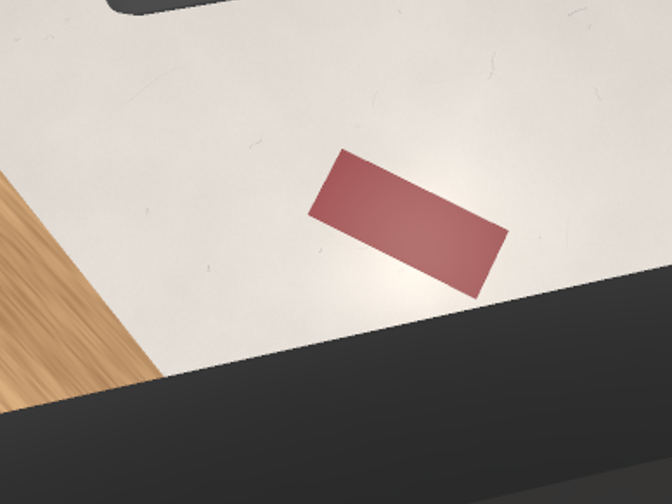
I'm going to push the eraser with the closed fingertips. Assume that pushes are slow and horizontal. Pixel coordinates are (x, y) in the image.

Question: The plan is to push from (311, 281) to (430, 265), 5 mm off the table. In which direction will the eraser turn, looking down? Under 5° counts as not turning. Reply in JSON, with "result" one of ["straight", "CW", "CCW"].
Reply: {"result": "CCW"}

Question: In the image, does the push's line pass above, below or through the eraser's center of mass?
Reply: Below it

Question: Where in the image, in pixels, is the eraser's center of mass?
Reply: (408, 223)

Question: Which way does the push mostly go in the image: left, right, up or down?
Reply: right
